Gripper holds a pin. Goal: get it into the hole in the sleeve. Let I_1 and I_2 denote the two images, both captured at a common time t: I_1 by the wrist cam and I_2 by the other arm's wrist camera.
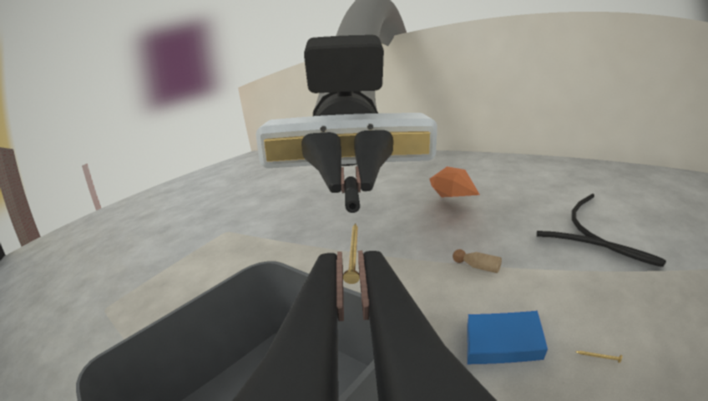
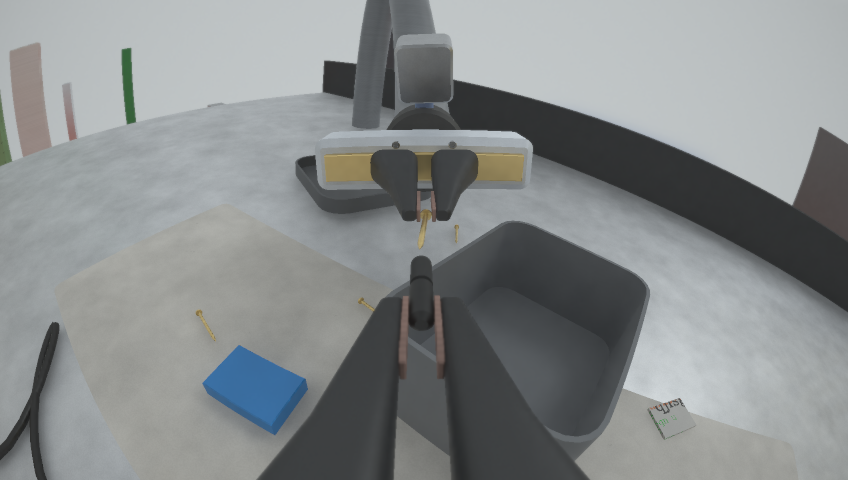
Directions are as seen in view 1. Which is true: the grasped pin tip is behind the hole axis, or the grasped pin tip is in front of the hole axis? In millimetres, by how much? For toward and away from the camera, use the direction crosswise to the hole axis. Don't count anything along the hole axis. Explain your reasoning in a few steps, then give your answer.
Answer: View 1: tip at x=355, y=223, hole at x=352, y=206
View 2: tip at x=419, y=249, hole at x=421, y=264
Let g be the gap along the axis, d the offset away from view 1's camera, and s the offset to the right in view 1
s ≈ 0.5 mm
In view 1 it looks 6.4 mm out along the axis: 0.45 g + 0.89 d = 6.4
In view 2 it looks 5.0 mm out along the axis: 0.5 g - 0.87 d + 0.04 s = 5.0
Solving: g = 12.0 mm, d = 1.1 mm
Final answer: 1.1 mm behind
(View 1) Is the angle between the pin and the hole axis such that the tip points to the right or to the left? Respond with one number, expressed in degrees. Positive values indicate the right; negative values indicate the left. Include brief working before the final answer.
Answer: Tip at x=355, y=223
30 mm back along its center line: x=351, y=275
If it were straight, that would be at x=360, y=274
The difference has a component of 8.7 px to the left
At about 3.45 px/mm, that's 8.7 / 3.45 = 2.5 mm
Its back end leans asin(2.5 / 30) = 5° that way, so its tip points to the right
Final answer: 5
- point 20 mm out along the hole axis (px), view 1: x=354, y=232
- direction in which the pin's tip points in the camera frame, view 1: [0.04, -0.42, 0.91]
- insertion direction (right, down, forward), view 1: [-0.04, -0.41, 0.91]
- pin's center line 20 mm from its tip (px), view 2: x=424, y=225
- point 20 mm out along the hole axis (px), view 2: x=421, y=235
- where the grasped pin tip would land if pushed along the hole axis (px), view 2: x=419, y=267
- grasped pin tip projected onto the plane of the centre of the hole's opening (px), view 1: x=354, y=209
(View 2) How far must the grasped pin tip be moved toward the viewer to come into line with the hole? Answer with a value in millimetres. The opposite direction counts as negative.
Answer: 1.1
